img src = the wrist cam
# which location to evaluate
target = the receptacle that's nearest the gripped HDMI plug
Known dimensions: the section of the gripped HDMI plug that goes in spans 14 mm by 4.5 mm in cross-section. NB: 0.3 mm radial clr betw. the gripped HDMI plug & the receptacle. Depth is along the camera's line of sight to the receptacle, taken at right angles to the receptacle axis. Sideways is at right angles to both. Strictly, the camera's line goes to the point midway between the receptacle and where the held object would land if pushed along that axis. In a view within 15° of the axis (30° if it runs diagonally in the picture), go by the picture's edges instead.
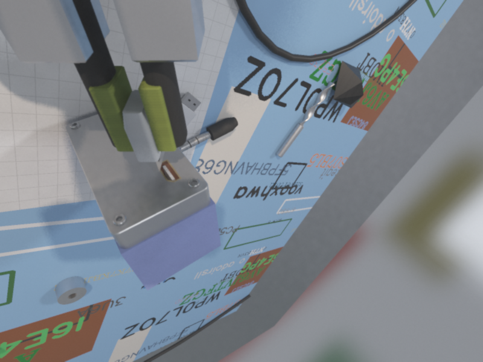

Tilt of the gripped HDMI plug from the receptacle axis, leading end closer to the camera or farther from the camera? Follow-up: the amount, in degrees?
farther, 2°
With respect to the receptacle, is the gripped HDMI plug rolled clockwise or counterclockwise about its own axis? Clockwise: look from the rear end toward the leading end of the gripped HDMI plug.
clockwise
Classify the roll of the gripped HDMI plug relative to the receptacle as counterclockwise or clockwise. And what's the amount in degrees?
clockwise, 35°
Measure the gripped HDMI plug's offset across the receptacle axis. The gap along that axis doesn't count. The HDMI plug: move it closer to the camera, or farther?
Closer
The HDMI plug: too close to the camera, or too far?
Too far
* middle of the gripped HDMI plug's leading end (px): (157, 161)
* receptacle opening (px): (168, 171)
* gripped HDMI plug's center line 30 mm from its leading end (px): (138, 107)
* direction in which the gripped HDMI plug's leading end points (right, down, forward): [0.01, 0.64, 0.77]
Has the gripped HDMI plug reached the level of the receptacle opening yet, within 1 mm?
no
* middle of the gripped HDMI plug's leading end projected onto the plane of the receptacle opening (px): (161, 171)
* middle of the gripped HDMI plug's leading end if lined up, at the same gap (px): (165, 161)
